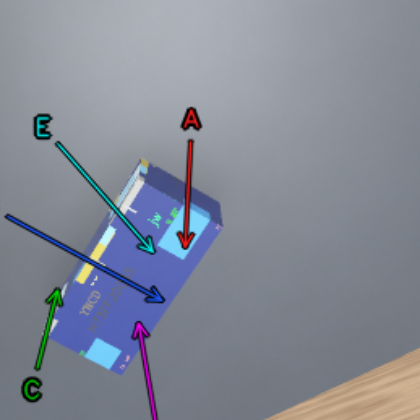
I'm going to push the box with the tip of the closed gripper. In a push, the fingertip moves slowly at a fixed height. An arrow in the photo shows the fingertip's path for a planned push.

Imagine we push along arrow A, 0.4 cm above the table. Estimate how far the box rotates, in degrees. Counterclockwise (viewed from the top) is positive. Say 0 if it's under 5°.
-19
